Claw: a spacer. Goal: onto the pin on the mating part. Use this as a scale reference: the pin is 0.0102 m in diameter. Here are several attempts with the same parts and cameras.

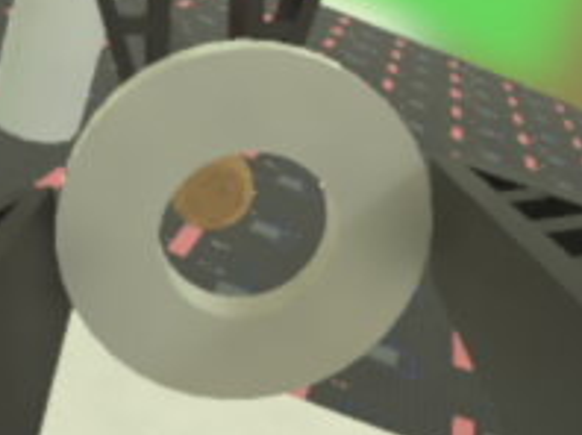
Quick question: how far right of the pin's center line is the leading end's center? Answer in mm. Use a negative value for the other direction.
2.2
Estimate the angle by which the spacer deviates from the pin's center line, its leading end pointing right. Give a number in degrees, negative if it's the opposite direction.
0
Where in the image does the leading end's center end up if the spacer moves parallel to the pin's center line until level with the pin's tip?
(231, 191)

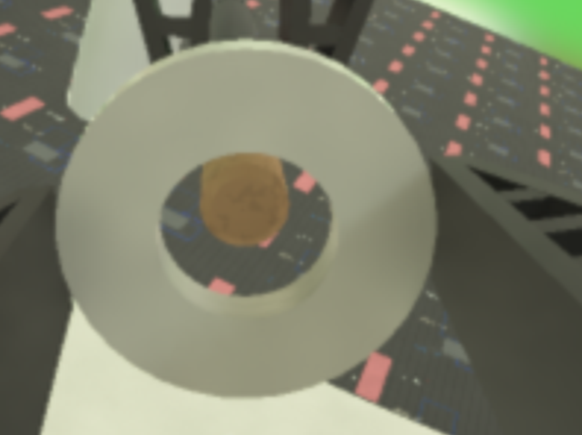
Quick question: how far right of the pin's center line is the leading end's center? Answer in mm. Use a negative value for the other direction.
0.0
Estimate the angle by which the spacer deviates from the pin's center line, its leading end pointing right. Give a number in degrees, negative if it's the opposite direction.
0
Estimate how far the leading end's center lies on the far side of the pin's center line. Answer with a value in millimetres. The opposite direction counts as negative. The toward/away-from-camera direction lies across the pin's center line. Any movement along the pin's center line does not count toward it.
0.0
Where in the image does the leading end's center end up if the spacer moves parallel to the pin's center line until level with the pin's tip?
(245, 209)

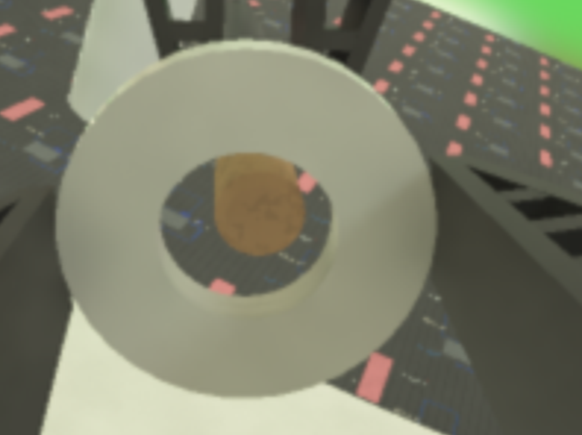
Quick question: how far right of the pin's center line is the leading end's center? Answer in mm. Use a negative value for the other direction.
-1.6
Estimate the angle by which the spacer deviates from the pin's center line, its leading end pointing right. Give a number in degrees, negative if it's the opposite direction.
0
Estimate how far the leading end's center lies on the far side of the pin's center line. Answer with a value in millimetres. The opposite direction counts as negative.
-0.5
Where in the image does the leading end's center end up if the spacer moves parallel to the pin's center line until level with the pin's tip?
(245, 215)

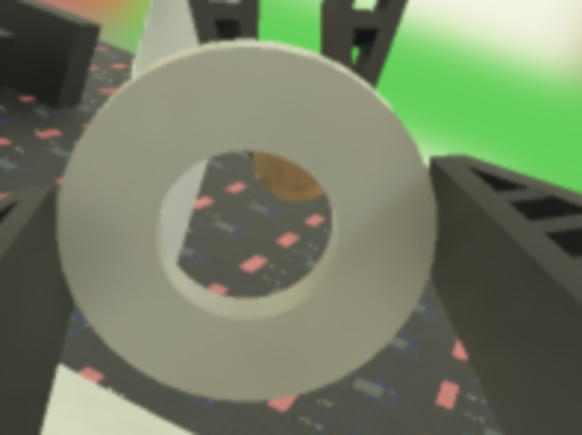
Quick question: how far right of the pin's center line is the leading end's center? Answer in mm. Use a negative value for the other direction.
-6.1
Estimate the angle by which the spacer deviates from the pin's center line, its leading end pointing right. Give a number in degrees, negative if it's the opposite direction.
1
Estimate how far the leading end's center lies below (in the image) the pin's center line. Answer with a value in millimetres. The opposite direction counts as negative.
6.5
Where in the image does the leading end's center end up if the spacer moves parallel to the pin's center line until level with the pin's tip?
(246, 215)

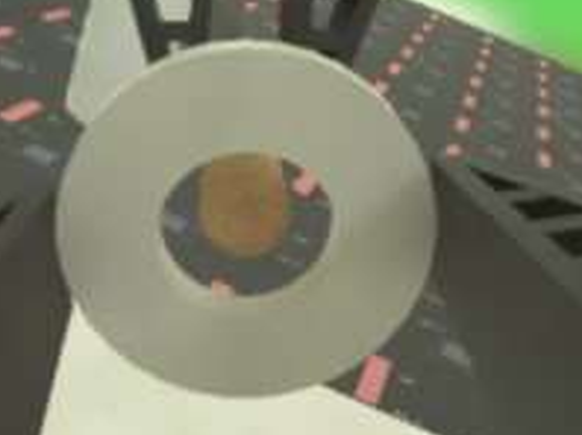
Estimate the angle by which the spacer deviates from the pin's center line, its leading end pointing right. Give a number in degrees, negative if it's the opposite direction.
0
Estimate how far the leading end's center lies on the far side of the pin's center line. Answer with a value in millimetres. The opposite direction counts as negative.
-0.3
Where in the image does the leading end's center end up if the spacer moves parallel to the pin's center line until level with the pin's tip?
(245, 216)

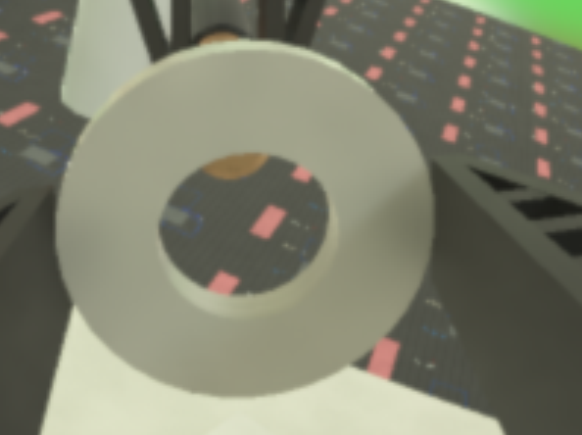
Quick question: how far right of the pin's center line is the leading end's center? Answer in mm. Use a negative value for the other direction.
0.5
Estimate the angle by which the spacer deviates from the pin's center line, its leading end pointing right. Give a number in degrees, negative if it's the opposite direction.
-3
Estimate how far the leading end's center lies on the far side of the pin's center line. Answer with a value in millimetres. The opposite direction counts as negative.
6.6
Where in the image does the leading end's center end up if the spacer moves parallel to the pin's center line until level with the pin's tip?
(240, 193)

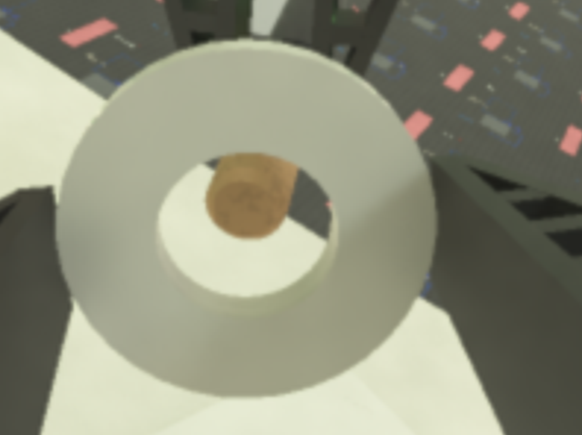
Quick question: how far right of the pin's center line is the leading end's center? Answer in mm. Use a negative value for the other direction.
0.6
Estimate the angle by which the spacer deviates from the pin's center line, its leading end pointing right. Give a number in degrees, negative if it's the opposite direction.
-9
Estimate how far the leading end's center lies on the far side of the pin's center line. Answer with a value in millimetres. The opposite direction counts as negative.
-3.9
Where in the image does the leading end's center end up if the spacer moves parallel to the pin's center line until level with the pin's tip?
(257, 184)

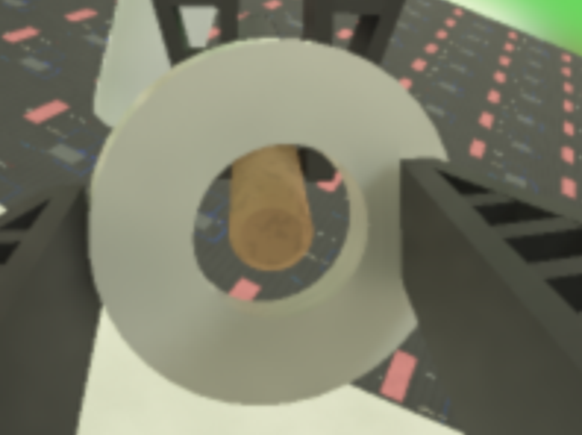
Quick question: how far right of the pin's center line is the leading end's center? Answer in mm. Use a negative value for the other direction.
-0.1
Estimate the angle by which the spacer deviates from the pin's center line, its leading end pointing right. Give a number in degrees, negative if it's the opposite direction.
-14
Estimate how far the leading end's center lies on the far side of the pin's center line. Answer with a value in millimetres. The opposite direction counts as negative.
-5.3
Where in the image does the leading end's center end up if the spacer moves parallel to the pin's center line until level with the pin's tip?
(267, 196)
